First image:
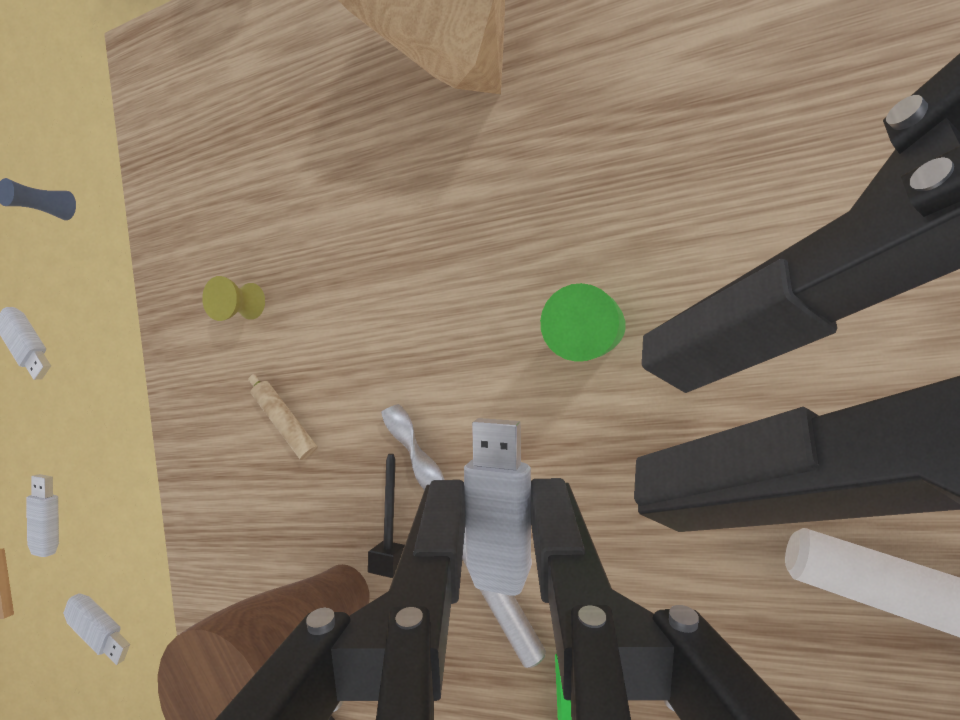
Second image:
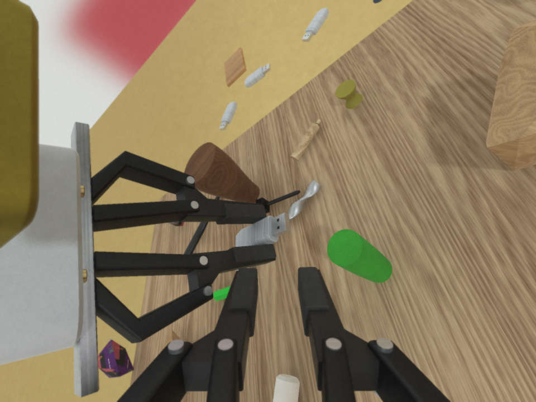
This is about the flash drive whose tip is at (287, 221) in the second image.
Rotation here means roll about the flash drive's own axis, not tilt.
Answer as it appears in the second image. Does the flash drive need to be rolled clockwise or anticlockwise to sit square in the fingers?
anticlockwise
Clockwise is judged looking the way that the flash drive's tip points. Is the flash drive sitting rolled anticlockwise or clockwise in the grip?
anticlockwise
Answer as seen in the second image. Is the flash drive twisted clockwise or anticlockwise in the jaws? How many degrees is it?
clockwise, 18°
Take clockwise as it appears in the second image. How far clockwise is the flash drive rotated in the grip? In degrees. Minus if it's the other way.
18
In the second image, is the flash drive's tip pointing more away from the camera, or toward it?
toward
